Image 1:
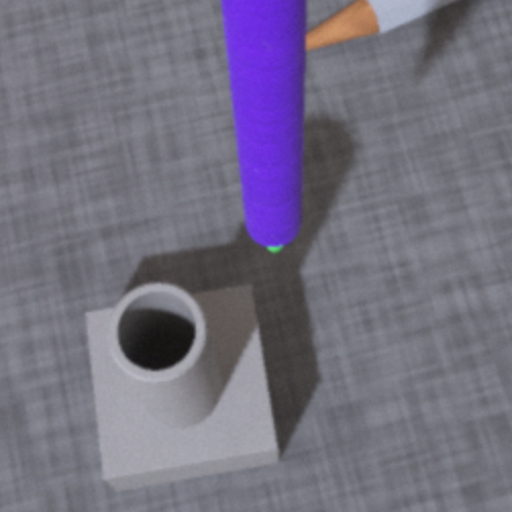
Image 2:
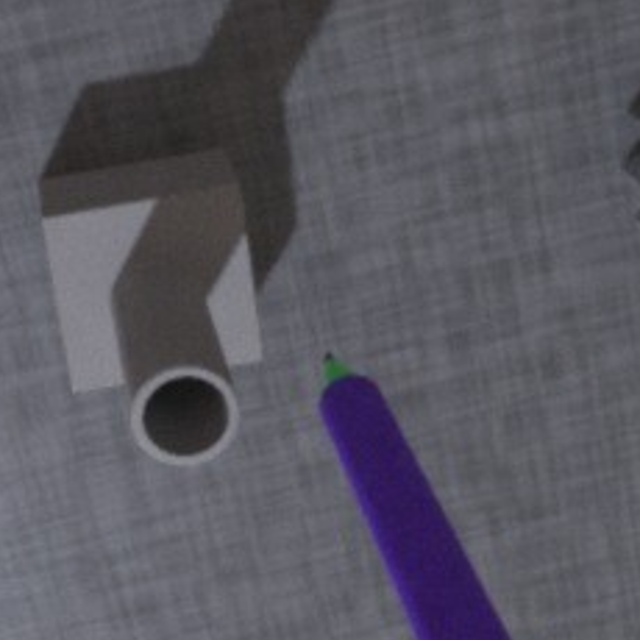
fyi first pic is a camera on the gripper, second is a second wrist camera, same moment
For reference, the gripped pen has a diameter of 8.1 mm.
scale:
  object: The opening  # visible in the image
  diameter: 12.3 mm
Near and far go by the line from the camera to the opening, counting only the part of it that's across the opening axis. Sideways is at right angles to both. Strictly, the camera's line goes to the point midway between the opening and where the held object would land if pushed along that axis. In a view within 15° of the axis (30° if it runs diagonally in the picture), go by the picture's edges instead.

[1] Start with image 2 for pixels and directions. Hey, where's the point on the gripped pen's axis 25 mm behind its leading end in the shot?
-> (362, 428)

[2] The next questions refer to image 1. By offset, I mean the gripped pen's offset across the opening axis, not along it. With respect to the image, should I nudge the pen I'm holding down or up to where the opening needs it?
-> down

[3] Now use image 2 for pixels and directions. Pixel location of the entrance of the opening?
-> (185, 416)

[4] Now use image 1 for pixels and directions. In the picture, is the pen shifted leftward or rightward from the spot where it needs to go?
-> It's shifted rightward.

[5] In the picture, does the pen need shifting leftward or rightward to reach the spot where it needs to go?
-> It needs shifting leftward.

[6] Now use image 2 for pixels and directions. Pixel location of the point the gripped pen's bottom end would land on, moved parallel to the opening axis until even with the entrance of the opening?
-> (321, 340)

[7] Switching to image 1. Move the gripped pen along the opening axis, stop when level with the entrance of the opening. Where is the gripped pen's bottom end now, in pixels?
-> (275, 260)

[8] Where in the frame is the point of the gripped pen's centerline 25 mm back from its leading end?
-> (272, 203)

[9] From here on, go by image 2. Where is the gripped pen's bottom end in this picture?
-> (327, 354)

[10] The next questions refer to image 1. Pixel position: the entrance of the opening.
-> (156, 330)

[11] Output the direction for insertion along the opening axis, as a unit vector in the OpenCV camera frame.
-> [0.01, 0.42, 0.91]

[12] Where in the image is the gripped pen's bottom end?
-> (274, 251)

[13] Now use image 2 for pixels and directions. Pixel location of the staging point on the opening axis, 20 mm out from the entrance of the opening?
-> (200, 476)

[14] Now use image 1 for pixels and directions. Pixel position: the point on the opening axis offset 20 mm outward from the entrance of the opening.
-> (143, 300)
